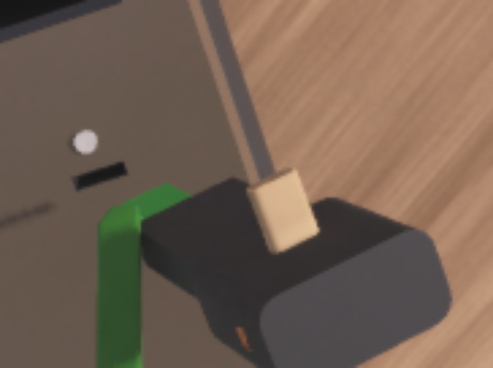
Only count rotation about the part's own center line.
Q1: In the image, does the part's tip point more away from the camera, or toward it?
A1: away

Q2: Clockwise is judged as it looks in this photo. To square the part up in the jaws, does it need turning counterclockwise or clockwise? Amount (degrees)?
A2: clockwise, 20°
